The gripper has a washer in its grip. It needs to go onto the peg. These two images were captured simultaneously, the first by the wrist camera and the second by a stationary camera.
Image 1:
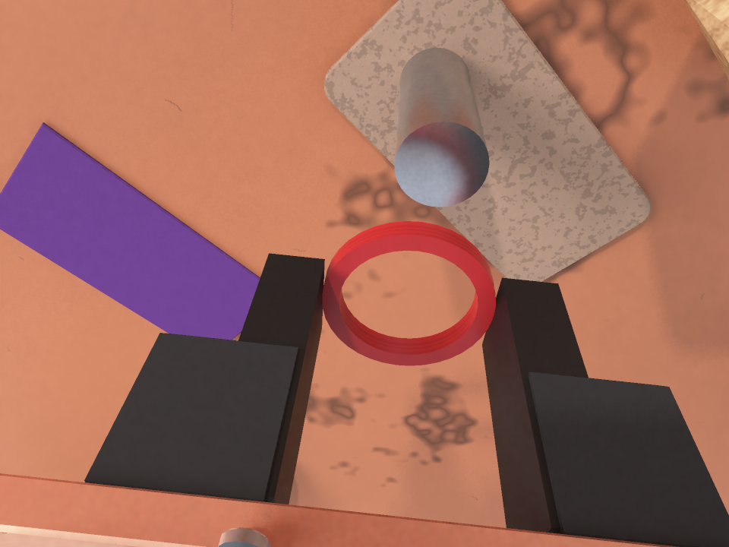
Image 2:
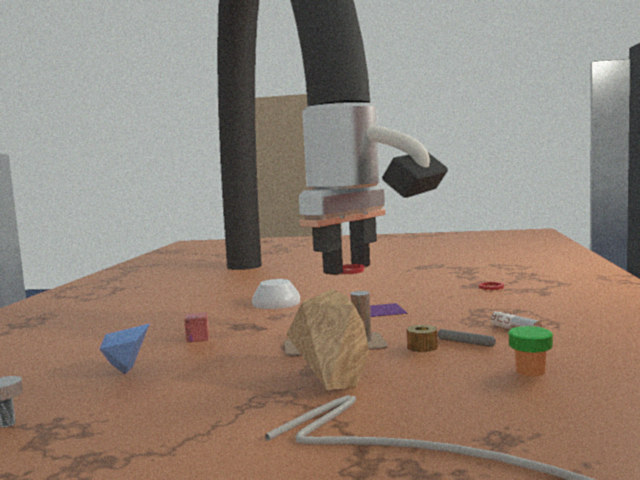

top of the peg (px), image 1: (441, 166)
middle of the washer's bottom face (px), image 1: (408, 290)
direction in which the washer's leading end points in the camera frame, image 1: [0.07, -0.62, 0.78]
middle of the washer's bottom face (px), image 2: (348, 271)
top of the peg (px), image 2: (359, 293)
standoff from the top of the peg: 18 mm
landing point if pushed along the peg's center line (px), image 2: (349, 290)
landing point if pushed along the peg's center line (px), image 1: (408, 235)
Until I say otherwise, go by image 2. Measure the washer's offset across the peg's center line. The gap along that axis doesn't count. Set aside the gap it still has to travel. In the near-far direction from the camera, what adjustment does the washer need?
Move it nearer the camera.
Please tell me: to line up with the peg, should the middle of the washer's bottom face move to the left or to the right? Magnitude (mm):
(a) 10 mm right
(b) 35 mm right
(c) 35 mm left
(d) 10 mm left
a
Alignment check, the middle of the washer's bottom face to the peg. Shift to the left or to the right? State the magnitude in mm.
right, 10 mm
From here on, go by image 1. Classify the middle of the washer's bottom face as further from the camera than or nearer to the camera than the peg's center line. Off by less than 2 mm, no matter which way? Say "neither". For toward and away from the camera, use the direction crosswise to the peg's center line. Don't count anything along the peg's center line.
further
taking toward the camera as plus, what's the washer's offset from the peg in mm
-16 mm
